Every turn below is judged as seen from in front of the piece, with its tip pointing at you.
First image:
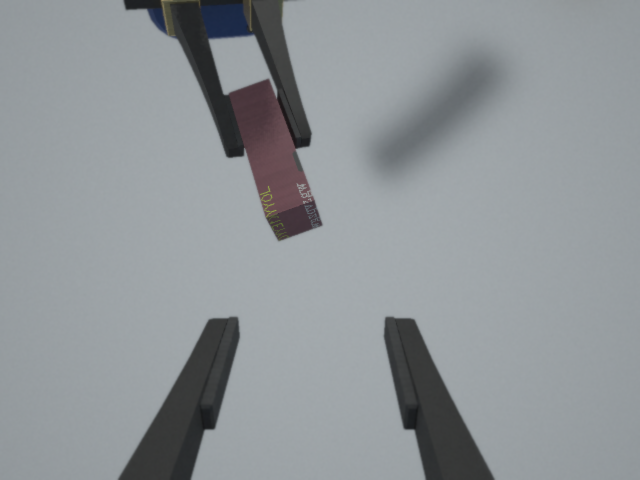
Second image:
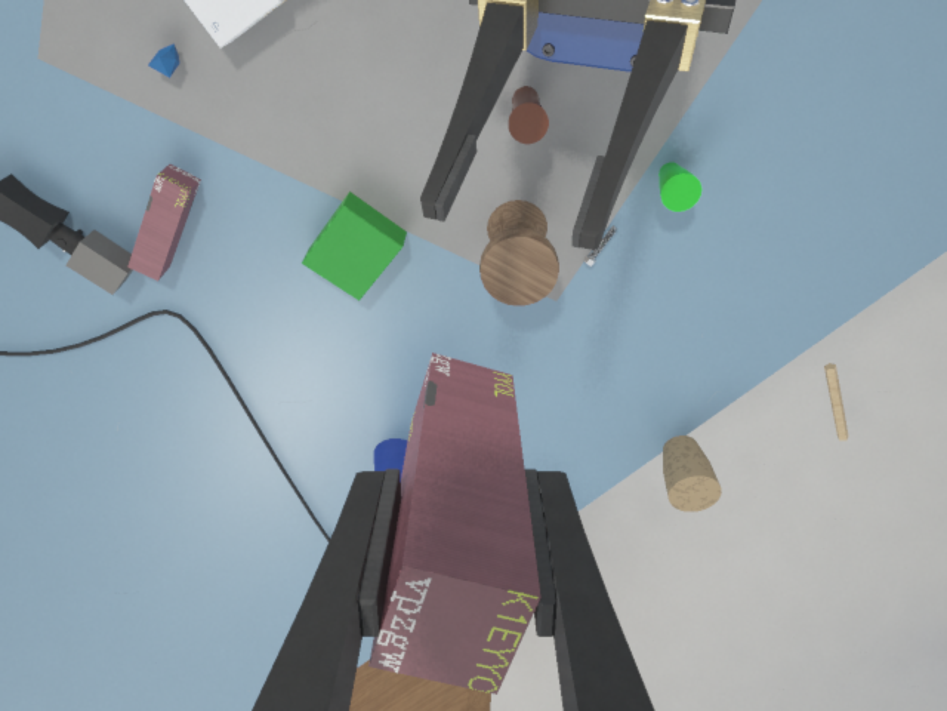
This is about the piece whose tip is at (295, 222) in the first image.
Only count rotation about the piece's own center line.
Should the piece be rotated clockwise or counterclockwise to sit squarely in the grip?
clockwise
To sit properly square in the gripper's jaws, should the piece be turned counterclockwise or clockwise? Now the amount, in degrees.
17° clockwise
